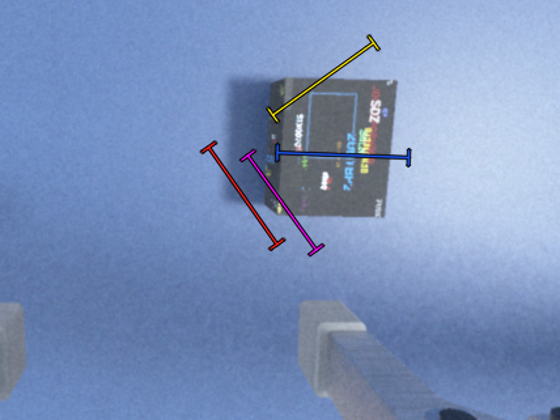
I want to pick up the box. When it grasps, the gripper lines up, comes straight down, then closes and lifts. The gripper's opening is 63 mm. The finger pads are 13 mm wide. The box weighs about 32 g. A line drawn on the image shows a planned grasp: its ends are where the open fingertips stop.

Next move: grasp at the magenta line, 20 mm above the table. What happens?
It slips out as the fingers close.
